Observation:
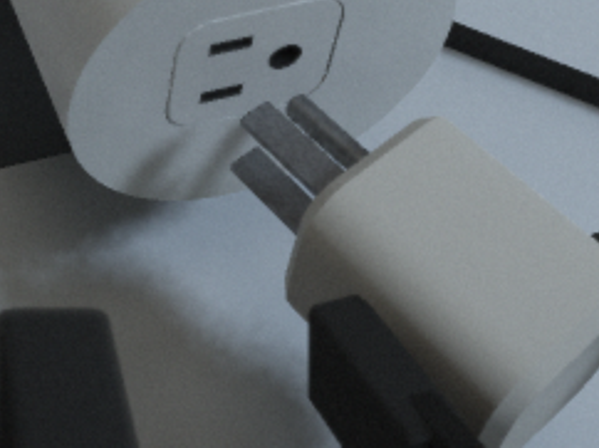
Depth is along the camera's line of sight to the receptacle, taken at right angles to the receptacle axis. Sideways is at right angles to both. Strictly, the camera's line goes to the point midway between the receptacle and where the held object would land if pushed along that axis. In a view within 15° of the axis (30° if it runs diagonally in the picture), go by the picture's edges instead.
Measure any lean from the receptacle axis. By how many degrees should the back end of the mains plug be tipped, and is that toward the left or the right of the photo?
17.3°, toward the left.
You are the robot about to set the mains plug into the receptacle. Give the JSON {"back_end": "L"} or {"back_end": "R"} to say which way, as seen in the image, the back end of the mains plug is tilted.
{"back_end": "R"}
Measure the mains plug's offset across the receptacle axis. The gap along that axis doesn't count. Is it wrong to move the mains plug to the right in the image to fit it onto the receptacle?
No
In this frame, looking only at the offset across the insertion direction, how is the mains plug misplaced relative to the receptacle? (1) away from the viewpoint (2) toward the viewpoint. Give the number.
1
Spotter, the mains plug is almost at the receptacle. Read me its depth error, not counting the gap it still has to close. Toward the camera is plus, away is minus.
-6.7 mm
